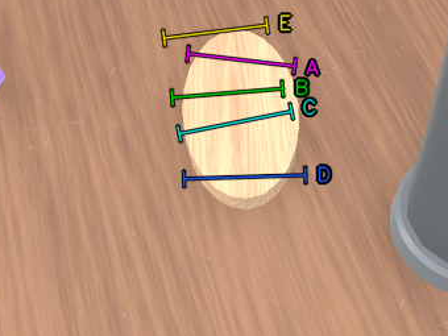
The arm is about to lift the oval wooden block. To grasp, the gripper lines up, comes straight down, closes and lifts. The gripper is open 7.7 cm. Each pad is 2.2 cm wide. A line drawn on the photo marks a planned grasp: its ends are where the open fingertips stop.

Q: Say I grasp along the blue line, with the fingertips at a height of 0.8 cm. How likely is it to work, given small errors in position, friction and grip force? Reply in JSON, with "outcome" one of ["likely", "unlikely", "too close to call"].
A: {"outcome": "likely"}
